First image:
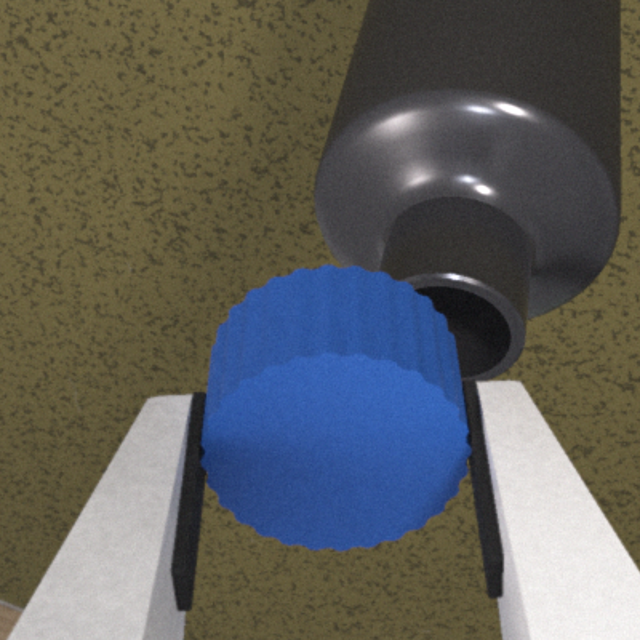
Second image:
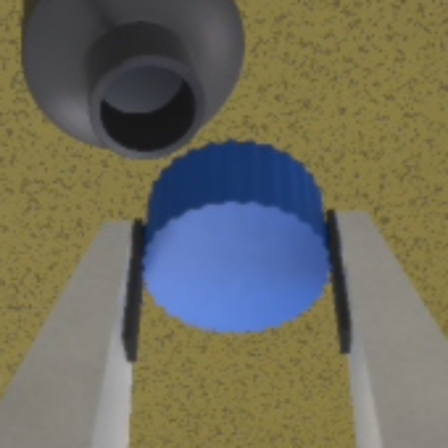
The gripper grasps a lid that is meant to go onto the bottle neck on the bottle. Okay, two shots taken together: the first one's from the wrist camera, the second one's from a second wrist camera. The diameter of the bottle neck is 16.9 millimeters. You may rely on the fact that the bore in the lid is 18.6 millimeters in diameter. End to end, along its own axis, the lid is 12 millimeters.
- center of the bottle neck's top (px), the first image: [446, 333]
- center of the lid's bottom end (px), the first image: [334, 364]
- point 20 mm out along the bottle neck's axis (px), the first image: [423, 486]
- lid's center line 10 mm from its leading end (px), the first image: [335, 439]
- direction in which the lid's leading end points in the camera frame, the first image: [-0.01, -0.50, 0.86]
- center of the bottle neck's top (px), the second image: [148, 110]
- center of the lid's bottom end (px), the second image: [235, 208]
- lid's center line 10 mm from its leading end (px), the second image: [235, 260]
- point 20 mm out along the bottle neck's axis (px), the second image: [167, 184]
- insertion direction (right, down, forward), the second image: [-0.20, -0.39, 0.90]
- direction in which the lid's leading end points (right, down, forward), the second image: [-0.01, -0.50, 0.86]
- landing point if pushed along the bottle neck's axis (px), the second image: [215, 155]
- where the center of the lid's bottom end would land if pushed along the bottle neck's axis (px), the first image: [358, 263]

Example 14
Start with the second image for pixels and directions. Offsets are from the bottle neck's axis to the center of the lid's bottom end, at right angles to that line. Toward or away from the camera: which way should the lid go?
Toward the camera

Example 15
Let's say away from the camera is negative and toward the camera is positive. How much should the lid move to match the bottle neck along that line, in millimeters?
+10.6 mm

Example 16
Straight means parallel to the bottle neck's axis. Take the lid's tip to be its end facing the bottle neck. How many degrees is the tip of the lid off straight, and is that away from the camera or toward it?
4°, toward the camera

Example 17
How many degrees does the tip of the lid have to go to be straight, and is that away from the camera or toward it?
4°, away from the camera

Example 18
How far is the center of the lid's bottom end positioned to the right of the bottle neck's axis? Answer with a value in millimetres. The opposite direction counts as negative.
+7.3

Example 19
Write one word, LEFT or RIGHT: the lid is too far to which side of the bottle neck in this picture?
RIGHT

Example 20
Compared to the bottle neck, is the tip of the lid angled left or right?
Right.
